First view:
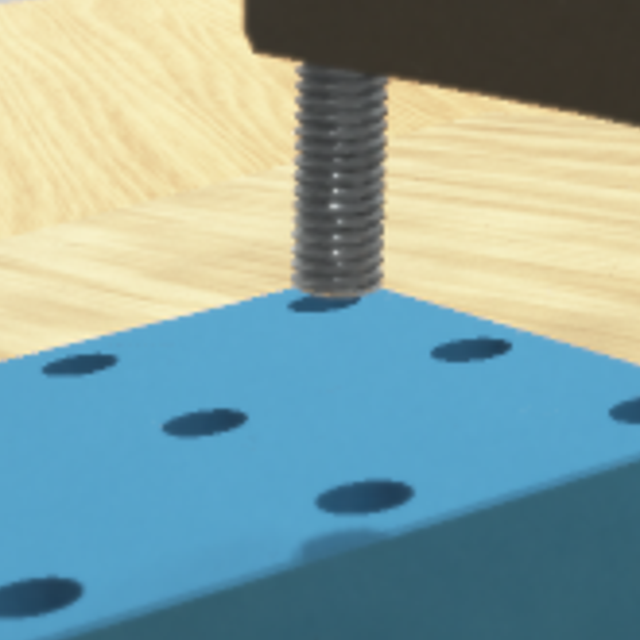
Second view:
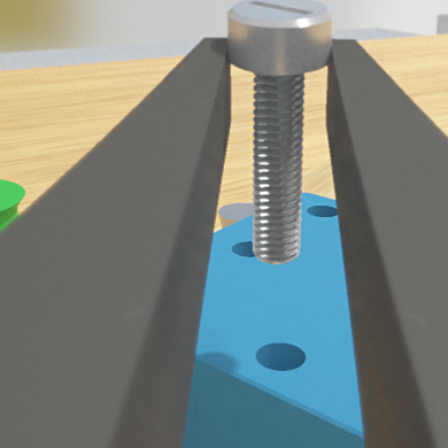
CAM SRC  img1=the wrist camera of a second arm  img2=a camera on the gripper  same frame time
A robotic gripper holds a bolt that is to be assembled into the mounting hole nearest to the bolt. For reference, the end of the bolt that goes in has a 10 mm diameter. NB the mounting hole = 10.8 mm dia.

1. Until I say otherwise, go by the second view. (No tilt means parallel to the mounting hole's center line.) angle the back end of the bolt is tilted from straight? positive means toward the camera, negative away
+9°
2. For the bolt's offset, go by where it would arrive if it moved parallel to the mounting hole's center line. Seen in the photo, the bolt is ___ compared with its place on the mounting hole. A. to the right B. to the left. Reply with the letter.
B
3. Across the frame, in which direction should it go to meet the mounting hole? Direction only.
right
